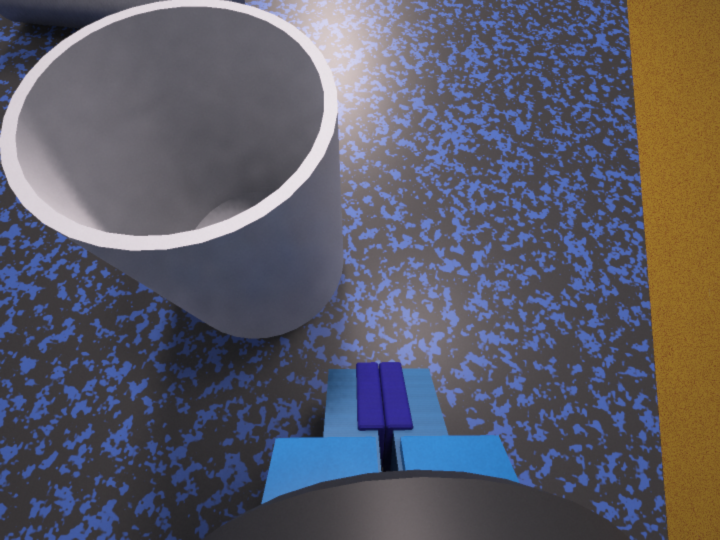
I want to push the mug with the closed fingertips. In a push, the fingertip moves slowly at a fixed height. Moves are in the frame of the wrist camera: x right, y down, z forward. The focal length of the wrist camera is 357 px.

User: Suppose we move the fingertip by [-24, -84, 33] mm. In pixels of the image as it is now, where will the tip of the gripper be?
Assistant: [317, 161]

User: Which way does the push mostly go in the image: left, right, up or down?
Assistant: up

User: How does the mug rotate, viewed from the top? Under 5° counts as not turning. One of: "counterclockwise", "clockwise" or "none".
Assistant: counterclockwise

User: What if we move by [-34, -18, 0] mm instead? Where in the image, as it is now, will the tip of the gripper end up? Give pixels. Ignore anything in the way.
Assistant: [276, 331]

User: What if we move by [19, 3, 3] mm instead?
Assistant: [433, 390]
